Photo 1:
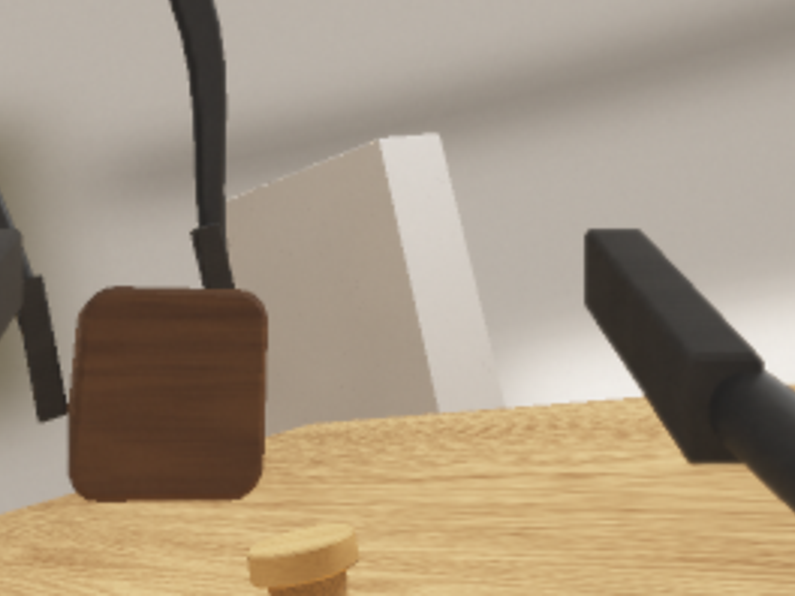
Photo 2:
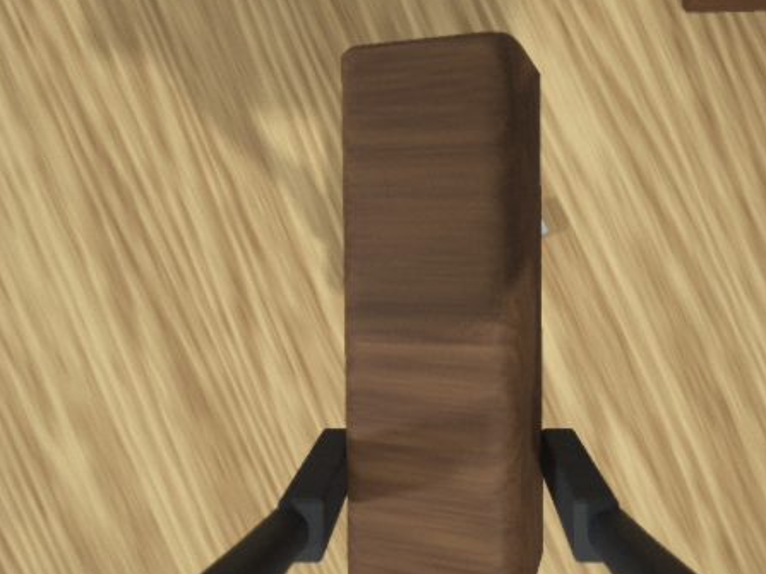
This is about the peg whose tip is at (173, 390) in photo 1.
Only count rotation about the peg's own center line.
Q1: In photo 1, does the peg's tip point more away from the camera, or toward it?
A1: Toward
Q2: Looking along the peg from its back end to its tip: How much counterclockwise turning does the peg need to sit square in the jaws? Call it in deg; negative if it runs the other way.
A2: -18
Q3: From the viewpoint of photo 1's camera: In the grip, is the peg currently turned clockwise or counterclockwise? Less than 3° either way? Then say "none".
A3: Clockwise
